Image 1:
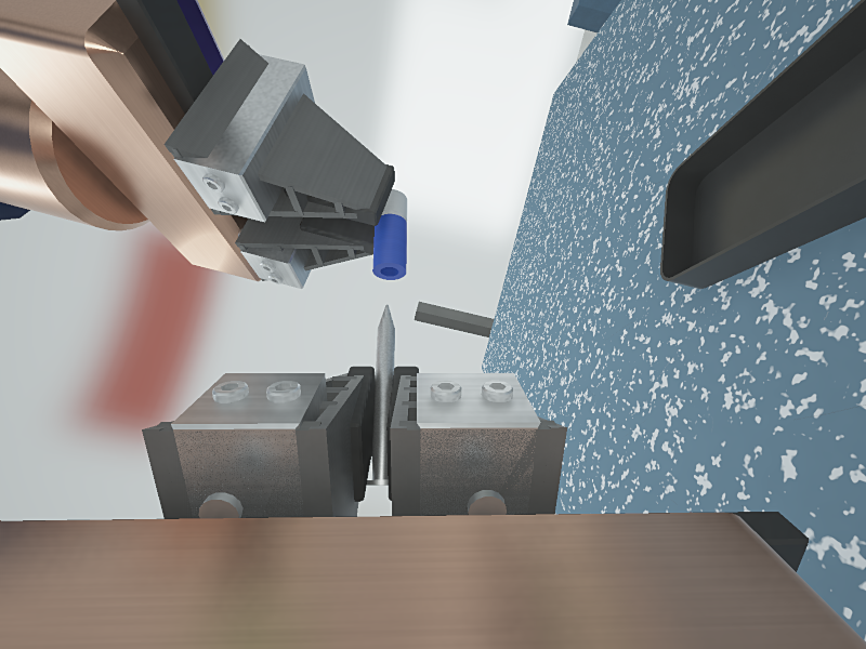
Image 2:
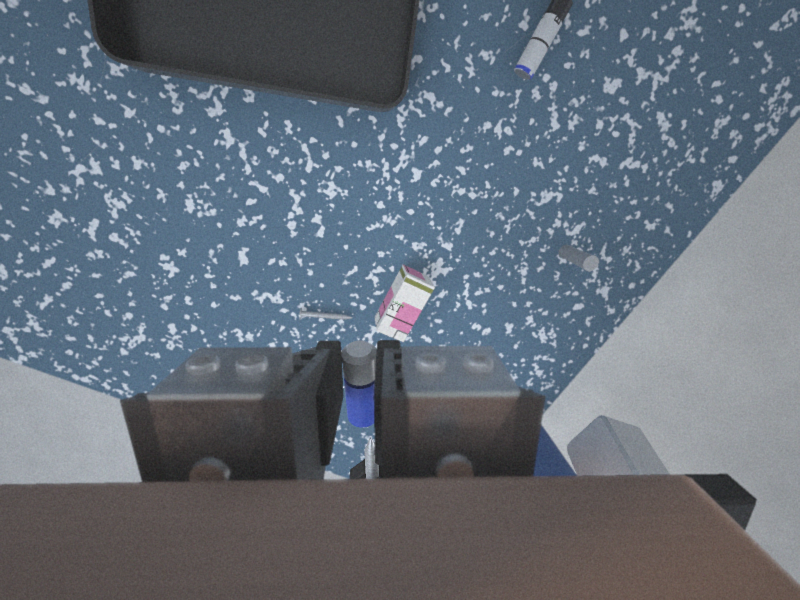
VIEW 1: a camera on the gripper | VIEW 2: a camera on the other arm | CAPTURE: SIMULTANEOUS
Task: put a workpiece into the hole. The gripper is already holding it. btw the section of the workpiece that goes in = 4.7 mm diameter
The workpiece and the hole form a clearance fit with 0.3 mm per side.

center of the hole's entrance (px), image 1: (389, 271)
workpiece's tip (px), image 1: (387, 305)
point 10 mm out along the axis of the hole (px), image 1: (388, 303)
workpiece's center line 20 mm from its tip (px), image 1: (384, 377)
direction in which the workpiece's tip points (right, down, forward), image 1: [-0.01, -0.93, 0.38]
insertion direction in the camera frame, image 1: [-0.01, -0.93, 0.38]
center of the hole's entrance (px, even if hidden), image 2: (363, 414)
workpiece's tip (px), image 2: (370, 438)
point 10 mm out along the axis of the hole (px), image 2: (364, 434)
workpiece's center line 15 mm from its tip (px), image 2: (371, 464)
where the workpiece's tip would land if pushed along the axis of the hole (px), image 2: (369, 415)
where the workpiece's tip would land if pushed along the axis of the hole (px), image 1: (388, 268)
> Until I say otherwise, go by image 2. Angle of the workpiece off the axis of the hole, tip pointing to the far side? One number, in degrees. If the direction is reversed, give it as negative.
0
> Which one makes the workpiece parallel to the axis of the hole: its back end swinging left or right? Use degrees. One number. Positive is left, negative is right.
0
